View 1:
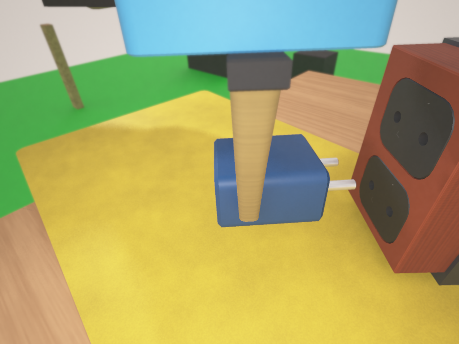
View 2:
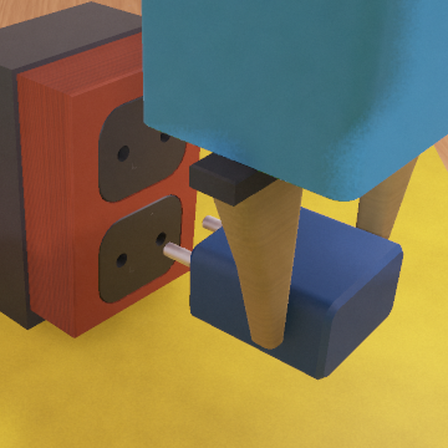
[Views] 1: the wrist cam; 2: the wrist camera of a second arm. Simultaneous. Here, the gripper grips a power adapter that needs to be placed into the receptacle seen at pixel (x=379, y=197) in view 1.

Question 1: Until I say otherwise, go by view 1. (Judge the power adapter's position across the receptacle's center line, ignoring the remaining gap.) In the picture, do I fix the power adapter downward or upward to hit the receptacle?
Fix it downward in the picture.

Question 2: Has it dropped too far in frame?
No

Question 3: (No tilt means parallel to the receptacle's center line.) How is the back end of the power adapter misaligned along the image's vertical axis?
Tilted down

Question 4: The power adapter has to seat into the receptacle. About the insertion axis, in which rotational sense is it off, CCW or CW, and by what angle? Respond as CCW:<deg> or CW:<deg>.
CCW:4

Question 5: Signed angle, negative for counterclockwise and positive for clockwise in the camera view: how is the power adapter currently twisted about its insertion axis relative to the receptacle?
-4°

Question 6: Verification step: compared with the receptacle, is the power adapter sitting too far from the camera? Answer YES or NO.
NO

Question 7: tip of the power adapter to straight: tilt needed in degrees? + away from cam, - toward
-2°

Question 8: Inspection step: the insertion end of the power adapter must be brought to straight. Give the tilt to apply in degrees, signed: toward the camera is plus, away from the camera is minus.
2°
